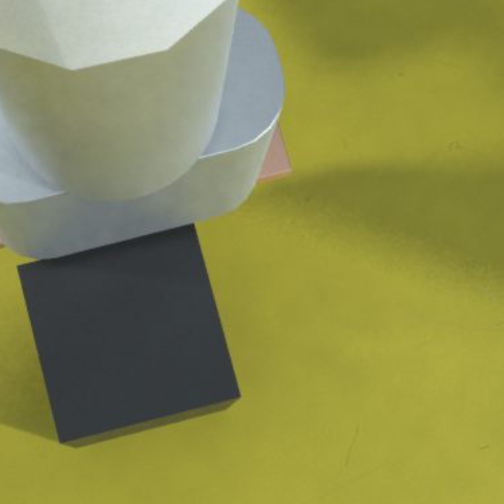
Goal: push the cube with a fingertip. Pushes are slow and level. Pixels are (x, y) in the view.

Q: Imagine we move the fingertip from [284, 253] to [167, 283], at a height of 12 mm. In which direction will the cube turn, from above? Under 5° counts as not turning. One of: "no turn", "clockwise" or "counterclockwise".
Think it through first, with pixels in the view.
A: In the view, it goes mostly left.
The center of mass is at [130, 343]. Projected to the push's height, it's at [131, 350].
The push's line passes above the center of mass.
Pushing left, above the center of mass, turns it counterclockwise.
Answer: counterclockwise
